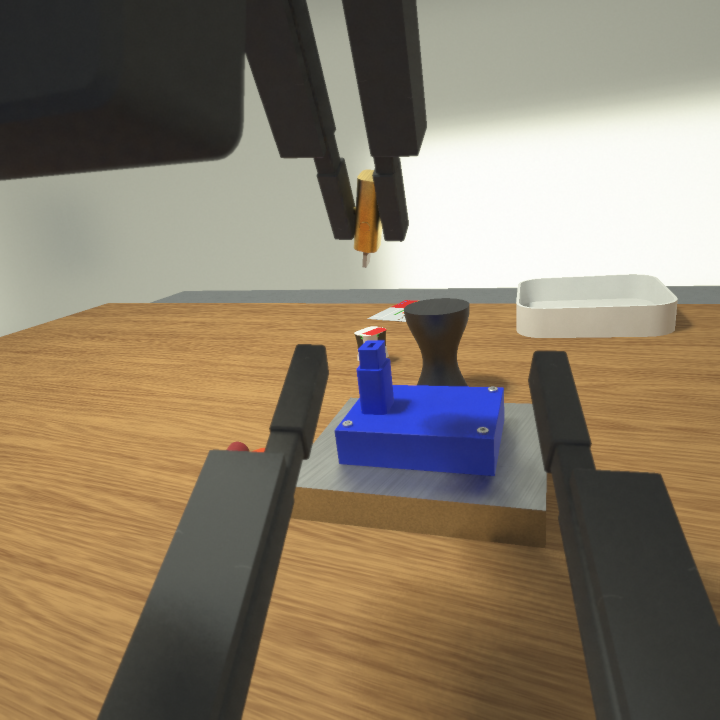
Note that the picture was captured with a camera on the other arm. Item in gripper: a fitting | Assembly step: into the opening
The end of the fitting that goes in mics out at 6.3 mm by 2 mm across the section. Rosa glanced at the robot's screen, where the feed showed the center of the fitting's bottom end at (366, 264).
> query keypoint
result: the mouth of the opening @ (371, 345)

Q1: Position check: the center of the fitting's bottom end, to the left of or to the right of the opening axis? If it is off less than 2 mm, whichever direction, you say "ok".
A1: ok

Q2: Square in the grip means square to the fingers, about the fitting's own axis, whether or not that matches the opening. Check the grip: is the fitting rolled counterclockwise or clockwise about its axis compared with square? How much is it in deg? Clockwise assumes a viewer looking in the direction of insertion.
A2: Unclear from this view: somewhere between 20° clockwise and 15° counterclockwise. A closer look or another angle would help.

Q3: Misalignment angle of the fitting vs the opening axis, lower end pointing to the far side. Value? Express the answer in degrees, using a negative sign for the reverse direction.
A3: 20

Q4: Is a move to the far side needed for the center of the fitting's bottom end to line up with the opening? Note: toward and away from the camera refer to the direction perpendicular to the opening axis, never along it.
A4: Yes

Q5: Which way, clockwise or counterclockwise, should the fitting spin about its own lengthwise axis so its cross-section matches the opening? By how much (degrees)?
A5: Hard to tell from this view: probably between 12° clockwise and 23° counterclockwise. I'd look again from closer, or from another side.

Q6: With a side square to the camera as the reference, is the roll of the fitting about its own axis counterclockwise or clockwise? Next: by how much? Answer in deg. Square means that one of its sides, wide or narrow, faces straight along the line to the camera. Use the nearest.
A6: Can't tell exactly from this view: somewhere between 38° clockwise and 2° clockwise. A closer look or another angle would help.

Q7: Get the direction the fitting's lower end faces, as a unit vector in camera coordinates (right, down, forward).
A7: [-0.05, 0.77, 0.63]

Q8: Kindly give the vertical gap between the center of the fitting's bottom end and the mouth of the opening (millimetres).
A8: 45.0

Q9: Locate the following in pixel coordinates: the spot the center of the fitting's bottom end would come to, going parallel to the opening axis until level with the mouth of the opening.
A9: (375, 355)
